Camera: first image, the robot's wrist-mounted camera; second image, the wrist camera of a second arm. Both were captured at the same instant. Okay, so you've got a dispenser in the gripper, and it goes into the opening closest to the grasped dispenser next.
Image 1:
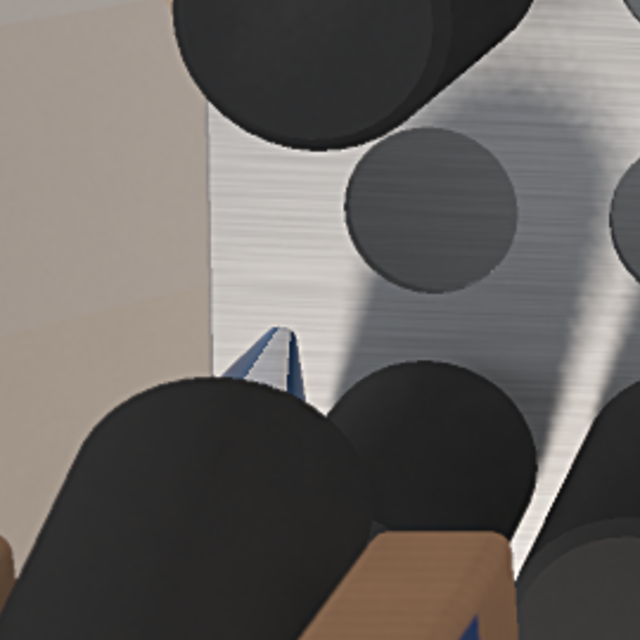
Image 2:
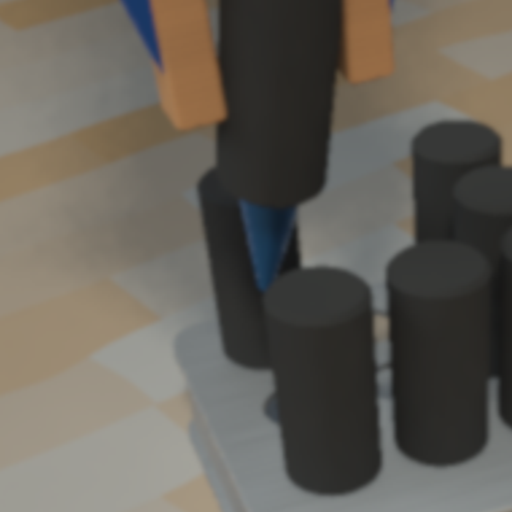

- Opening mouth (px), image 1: (431, 211)
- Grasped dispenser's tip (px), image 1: (280, 341)
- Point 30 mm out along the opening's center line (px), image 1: (335, 310)
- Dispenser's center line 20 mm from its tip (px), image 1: (229, 485)
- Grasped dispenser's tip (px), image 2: (265, 287)
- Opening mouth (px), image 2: (298, 405)
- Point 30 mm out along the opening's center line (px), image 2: (282, 264)
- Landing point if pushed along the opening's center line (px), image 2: (282, 419)
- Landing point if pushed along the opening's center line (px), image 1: (377, 244)

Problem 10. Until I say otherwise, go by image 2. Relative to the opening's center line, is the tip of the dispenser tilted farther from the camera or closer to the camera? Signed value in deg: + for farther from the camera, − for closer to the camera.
8

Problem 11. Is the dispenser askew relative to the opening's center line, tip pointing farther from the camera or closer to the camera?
Farther

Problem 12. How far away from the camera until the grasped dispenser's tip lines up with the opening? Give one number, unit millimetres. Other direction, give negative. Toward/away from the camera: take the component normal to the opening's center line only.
3.8

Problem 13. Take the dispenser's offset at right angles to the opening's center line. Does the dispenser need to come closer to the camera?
No.

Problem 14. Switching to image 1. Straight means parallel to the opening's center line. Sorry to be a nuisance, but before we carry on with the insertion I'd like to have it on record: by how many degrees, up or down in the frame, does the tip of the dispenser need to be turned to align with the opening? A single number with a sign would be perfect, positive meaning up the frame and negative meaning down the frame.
-10°
